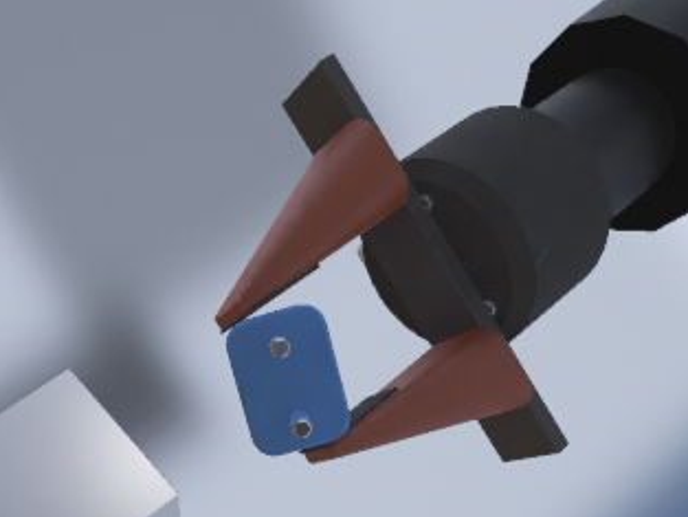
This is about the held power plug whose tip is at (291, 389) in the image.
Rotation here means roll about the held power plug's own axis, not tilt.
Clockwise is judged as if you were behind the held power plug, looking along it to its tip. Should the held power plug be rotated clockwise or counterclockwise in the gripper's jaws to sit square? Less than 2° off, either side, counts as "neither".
Clockwise

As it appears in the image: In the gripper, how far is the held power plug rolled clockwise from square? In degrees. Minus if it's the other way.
18

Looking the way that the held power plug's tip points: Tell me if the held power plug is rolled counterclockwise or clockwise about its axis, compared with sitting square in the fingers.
Counterclockwise

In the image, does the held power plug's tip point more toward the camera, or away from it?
Toward
